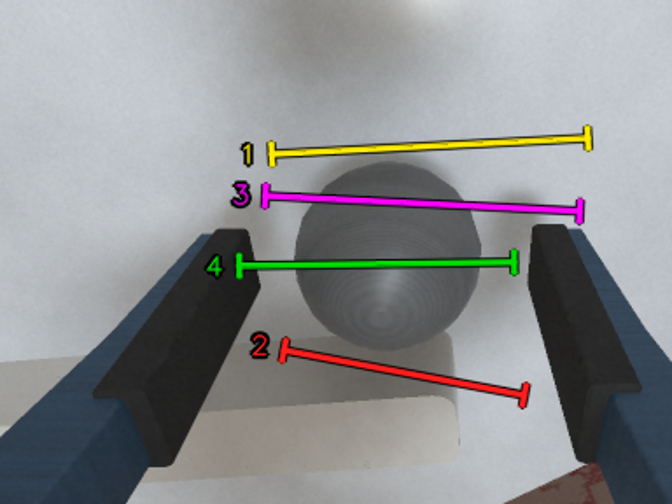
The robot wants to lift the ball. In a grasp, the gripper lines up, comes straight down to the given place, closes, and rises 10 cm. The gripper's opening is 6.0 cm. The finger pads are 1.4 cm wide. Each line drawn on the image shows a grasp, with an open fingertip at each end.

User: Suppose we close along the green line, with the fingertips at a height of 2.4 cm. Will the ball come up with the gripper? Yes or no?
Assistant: Yes
